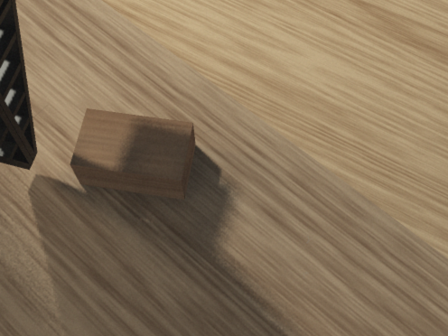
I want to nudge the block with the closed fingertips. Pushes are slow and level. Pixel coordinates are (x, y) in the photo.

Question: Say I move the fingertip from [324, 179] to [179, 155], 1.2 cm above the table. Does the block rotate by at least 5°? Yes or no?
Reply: No
